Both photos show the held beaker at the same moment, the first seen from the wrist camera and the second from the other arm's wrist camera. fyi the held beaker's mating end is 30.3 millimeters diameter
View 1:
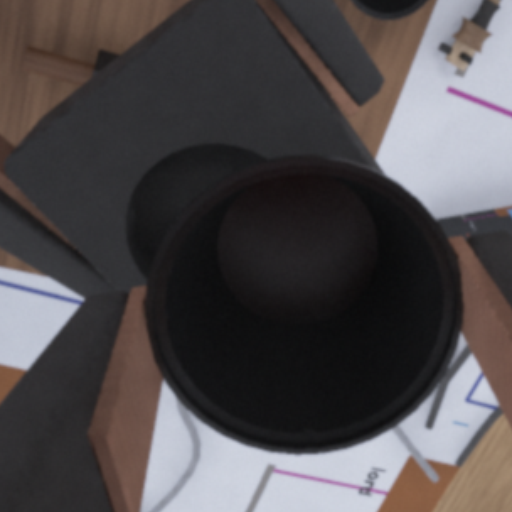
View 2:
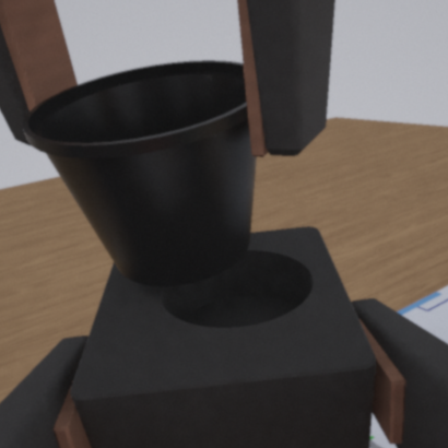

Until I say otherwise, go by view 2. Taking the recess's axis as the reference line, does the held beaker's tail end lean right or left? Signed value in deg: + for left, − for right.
3
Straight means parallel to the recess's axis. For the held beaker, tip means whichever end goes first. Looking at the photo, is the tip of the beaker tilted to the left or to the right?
To the right.
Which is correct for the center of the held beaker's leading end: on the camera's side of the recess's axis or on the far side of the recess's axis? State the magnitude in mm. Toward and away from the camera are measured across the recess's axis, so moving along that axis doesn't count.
far side, 10 mm
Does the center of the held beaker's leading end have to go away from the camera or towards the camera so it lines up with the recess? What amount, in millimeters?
towards, 10 mm
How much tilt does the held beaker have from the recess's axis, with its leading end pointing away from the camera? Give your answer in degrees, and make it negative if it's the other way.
6
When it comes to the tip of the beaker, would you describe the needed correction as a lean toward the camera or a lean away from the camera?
Toward
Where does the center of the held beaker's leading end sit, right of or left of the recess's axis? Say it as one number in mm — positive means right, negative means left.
-10
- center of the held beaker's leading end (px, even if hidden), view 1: (298, 248)
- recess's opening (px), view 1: (217, 231)
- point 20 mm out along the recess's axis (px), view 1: (214, 280)
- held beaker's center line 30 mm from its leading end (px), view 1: (306, 312)
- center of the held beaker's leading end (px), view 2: (183, 246)
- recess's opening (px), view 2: (236, 284)
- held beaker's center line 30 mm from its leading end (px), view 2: (148, 106)
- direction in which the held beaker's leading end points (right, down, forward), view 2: [0.12, 0.74, 0.66]
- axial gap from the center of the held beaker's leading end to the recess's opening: 6 mm
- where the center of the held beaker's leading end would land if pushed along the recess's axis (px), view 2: (187, 269)
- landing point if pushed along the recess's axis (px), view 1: (295, 235)
